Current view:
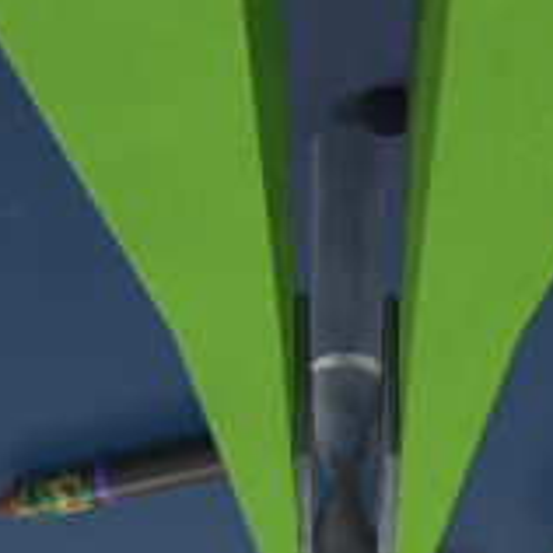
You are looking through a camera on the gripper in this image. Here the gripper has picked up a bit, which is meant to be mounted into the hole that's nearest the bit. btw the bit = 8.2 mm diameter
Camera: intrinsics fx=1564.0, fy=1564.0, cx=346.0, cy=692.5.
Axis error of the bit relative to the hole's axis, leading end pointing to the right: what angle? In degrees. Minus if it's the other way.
0

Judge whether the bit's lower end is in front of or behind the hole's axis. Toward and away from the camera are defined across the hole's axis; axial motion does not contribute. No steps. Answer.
Behind

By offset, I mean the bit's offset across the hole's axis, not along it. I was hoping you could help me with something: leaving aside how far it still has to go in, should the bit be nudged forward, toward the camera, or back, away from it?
forward

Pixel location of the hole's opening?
(389, 111)

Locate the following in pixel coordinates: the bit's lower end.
(346, 139)

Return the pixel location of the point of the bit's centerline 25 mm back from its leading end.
(346, 319)

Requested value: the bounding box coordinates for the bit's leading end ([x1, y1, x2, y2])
[319, 122, 373, 156]

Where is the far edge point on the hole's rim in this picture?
(389, 136)

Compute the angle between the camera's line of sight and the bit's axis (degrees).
53

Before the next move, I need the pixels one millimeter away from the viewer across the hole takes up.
5.4

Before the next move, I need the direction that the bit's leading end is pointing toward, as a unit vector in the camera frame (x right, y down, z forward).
[0.00, -0.95, 0.30]

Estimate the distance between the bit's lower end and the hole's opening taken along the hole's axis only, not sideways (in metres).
0.0025

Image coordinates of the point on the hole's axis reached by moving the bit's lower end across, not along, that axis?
(389, 128)

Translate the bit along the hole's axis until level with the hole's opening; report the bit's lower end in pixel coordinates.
(346, 122)
